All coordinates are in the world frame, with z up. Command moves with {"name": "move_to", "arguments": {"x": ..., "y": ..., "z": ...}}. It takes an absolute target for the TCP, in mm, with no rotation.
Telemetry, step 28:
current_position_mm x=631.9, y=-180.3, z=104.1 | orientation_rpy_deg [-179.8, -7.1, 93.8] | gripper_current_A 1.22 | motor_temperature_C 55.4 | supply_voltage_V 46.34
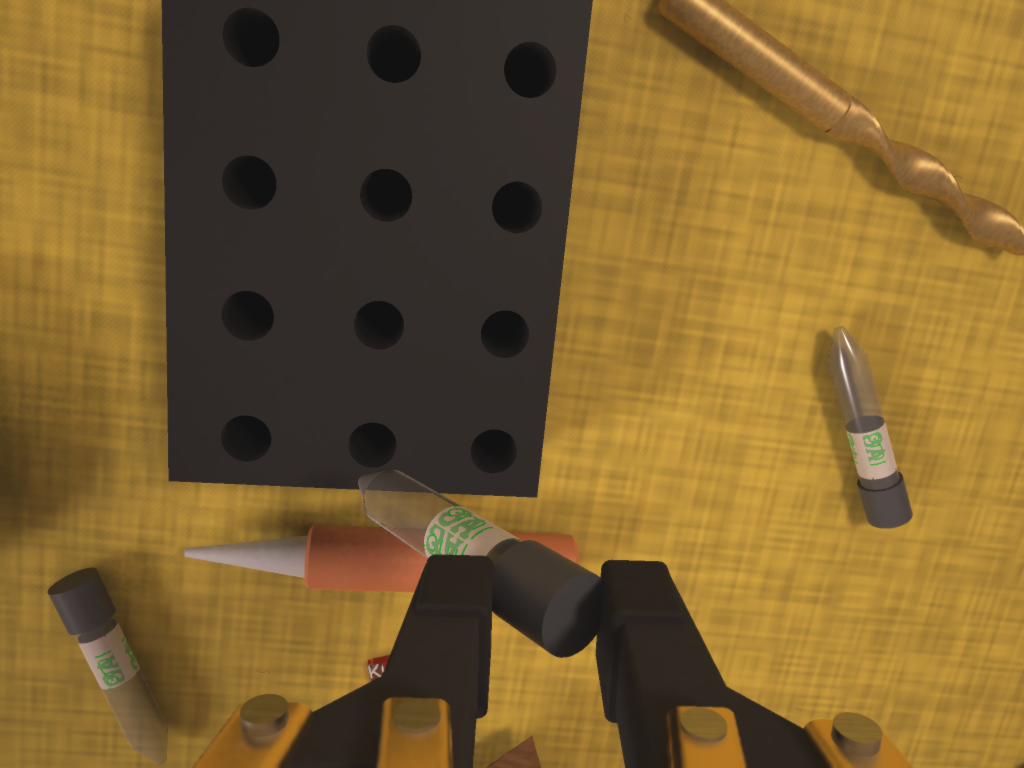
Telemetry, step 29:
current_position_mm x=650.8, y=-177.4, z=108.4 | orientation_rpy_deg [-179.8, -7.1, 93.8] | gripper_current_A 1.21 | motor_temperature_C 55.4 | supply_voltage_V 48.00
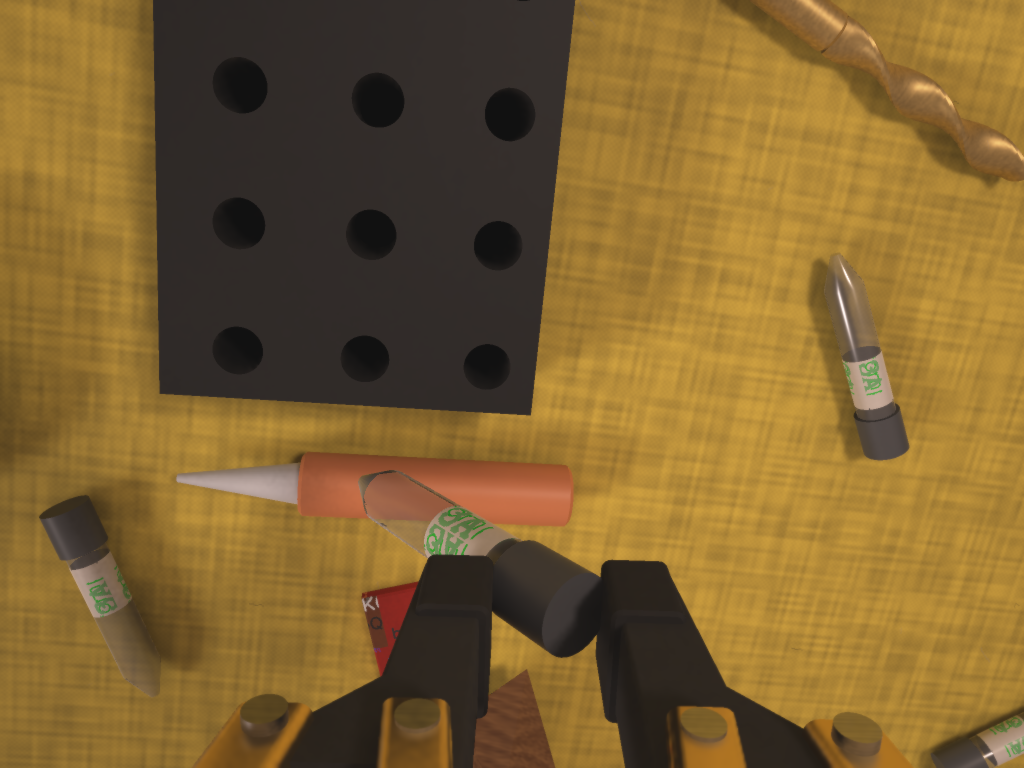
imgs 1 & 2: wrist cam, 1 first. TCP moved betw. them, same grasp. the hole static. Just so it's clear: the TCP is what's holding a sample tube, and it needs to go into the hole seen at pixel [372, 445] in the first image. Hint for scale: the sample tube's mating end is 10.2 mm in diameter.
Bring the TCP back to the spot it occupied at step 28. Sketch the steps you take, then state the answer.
Now at x=650.8, y=-177.4, z=108.4
Move by x=-18.9, y=-2.9, z=-4.3
x: 650.8 - 18.9 = 631.9
y: -177.4 - 2.9 = -180.3
z: 108.4 - 4.3 = 104.1
Final answer: {"name": "move_to", "arguments": {"x": 631.9, "y": -180.3, "z": 104.1}}

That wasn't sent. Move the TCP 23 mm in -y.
{"name": "move_to", "arguments": {"x": 650.8, "y": -200.4, "z": 108.4}}

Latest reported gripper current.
1.21 A
